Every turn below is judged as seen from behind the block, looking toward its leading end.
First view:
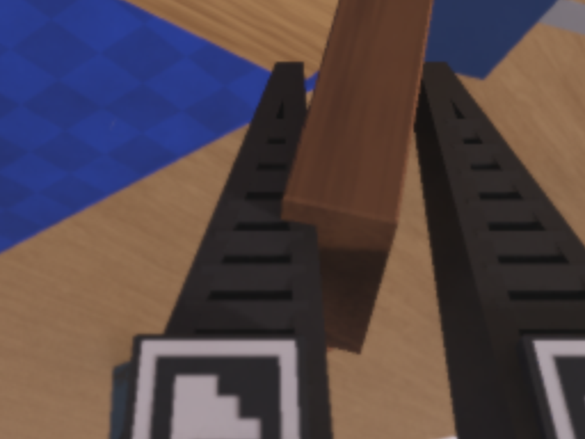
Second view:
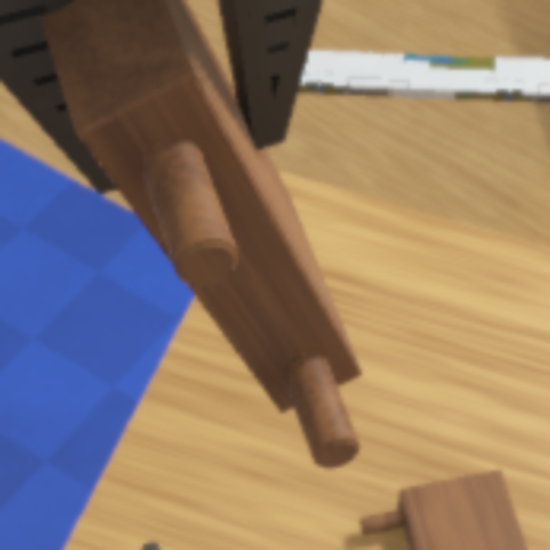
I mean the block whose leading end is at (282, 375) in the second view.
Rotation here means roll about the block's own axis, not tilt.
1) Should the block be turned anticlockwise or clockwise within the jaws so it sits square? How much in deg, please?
14.6° anticlockwise
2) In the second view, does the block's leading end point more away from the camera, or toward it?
Toward
